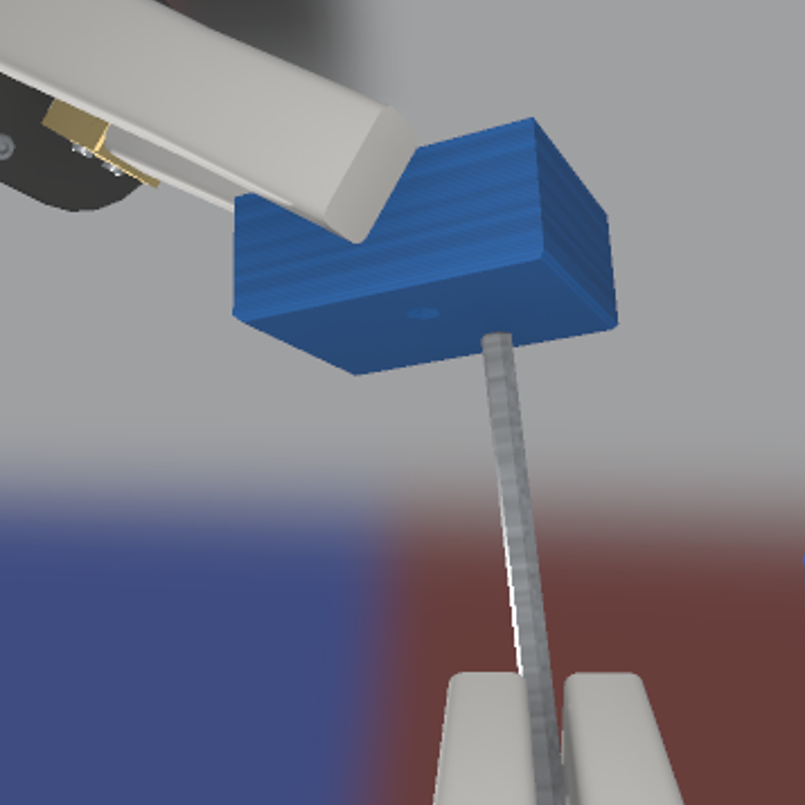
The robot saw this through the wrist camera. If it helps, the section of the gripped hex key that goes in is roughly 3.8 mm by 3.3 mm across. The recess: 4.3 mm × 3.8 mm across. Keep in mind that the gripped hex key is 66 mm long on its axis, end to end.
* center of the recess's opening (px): [423, 313]
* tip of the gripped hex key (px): [495, 334]
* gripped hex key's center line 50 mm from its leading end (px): [546, 772]
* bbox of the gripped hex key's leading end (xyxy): [481, 331, 510, 337]
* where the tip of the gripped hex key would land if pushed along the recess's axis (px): [494, 318]
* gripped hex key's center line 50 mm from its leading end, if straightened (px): [525, 785]
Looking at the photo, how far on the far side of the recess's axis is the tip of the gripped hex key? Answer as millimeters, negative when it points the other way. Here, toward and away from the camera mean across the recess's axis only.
+3.3
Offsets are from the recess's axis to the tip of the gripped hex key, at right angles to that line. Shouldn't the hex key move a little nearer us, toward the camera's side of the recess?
Yes
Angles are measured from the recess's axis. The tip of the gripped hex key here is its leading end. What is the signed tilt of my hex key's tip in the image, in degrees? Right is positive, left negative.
-3°
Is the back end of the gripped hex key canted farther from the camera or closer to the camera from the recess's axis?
farther
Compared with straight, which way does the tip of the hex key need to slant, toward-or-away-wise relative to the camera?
Away from the camera
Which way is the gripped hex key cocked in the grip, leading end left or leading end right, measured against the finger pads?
left
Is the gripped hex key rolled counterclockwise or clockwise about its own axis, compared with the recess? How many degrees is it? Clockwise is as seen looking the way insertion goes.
Hard to tell from this view: probably between 21 degrees clockwise and 13 degrees counterclockwise. I'd look again from closer, or from another side.
